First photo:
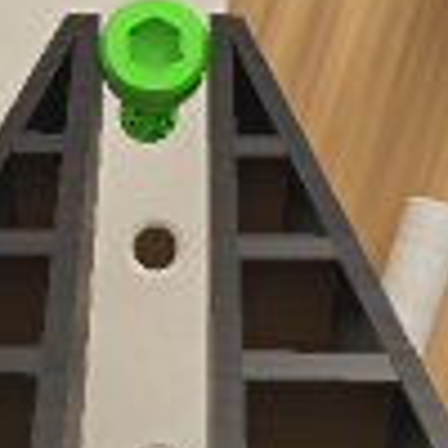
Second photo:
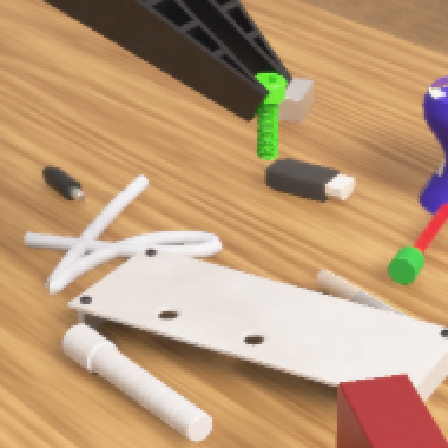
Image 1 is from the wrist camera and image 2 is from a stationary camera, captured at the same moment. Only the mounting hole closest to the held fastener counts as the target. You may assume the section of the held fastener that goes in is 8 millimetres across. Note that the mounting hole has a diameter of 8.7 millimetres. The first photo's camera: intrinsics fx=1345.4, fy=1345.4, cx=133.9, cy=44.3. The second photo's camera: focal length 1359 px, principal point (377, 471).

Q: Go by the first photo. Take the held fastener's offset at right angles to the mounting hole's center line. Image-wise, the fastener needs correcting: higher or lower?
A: Lower
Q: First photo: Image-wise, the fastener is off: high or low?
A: High
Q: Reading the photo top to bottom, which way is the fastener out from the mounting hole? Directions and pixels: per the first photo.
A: Toward the top
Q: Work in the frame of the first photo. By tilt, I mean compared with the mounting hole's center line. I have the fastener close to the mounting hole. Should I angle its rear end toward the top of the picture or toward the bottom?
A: Bottom
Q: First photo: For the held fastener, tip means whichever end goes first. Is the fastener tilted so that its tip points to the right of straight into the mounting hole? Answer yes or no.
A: no
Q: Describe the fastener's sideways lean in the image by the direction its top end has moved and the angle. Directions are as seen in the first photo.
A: Right, 2°
